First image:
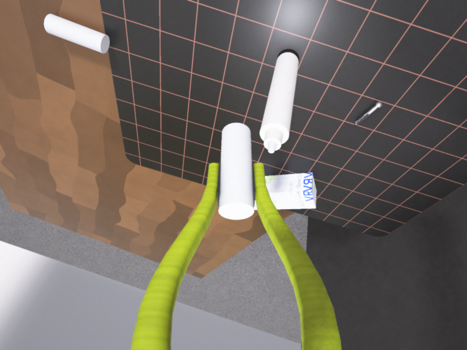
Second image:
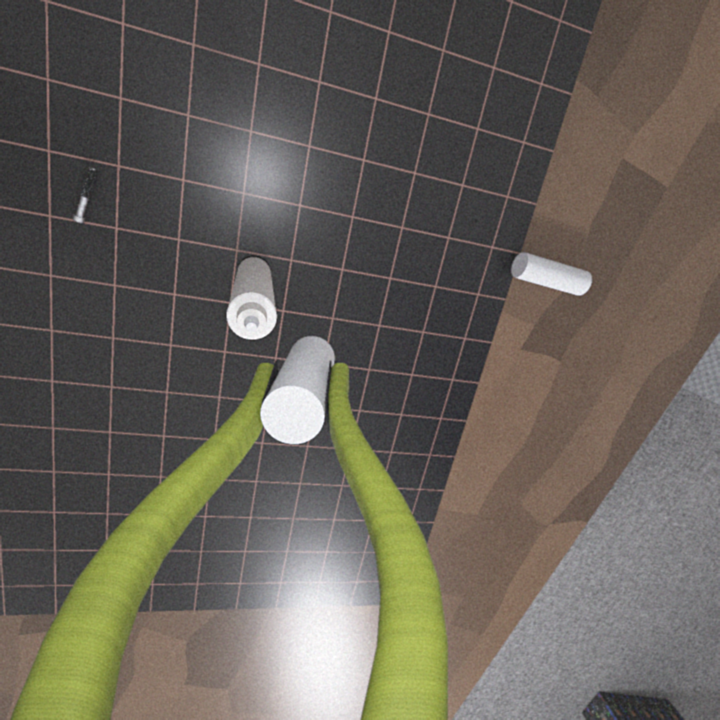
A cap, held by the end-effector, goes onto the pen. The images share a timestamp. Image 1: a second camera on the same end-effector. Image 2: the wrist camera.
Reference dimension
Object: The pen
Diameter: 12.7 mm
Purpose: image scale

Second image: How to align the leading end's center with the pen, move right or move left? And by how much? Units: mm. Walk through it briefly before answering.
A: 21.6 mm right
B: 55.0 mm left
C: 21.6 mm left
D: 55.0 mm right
Leading end at [312, 357], pen at [251, 327]
Gap along the axis ≈ 2.2 mm
Pushed straight on, it lands at [311, 355]
Its miss has a component of 55.5 px right
Scale that way ≈ 2.57 px/mm
Offset = 55.5 / 2.57 = 21.6 mm
So: C

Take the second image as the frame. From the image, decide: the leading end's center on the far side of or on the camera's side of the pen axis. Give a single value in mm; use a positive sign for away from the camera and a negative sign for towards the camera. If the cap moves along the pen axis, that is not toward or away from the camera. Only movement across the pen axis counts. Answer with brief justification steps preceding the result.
The second image: leading end at [312, 357], pen at [251, 327]
The first image: leading end at [236, 133], pen at [271, 151]
Let g be the gap along the axis, d the offset away from the second image's camera, and s the offset to the right in the second image
s ≈ 21.6 mm
In the second image it looks 10.3 mm out along the axis: 0.29 g + 0.93 d - 0.2 s = 10.3
In the first image it looks -7.3 mm out along the axis: 0.71 g - 0.7 d + 0.08 s = -7.3
Solving: g = 2.1 mm, d = 15.1 mm
So: 15.1

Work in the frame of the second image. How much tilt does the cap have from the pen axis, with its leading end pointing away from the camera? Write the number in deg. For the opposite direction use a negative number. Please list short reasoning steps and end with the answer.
Leading end at [312, 357]
50 mm back along its center line: [294, 408]
If it were straight, that would be at [330, 416]
The difference has a component of 12.0 px towards the camera
At about 2.99 px/mm, that's 12.0 / 2.99 = 4.0 mm
Its rear end leans asin(4.0 / 50) = 5° that way, so its leading end points away from the camera
So: 5
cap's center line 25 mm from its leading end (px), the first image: [236, 164]
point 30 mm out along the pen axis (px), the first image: [264, 187]
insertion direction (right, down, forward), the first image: [0.21, -0.75, 0.62]
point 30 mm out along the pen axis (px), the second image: [249, 354]
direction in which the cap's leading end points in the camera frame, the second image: [0.00, -0.31, 0.95]
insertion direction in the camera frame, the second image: [-0.21, -0.36, 0.91]
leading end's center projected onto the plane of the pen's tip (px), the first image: [237, 130]
